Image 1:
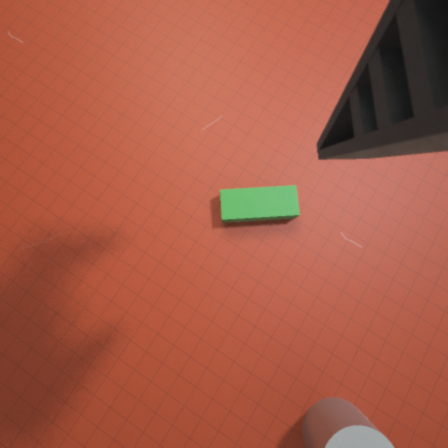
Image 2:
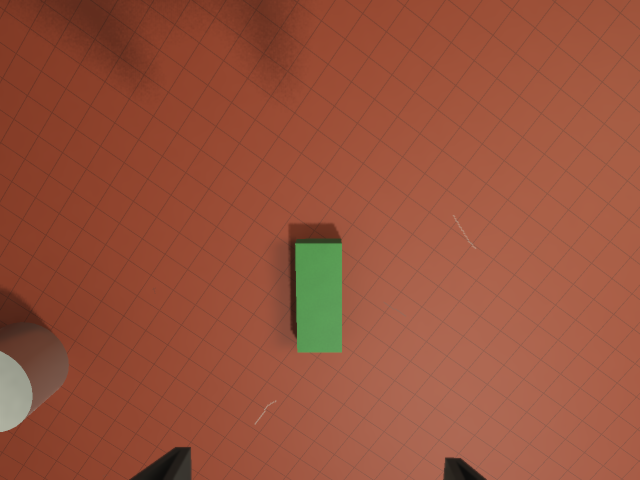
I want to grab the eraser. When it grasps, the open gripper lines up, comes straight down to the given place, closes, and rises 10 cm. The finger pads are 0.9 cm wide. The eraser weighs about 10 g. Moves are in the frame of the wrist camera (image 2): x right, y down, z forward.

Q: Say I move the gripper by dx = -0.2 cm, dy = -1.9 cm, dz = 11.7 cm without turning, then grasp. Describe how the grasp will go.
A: The fingers miss it, and close on air.

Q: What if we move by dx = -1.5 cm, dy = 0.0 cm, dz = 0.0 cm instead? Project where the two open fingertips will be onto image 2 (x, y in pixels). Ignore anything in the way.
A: (116, 466) and (368, 477)

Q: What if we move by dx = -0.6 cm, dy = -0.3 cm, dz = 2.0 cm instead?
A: (190, 416) and (399, 425)

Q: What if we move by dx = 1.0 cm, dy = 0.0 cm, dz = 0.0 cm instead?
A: (239, 466) and (492, 477)

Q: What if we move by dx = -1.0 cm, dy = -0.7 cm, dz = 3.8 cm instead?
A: (193, 378) and (373, 385)

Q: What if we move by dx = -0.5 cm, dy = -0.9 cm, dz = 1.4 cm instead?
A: (184, 399) and (405, 407)
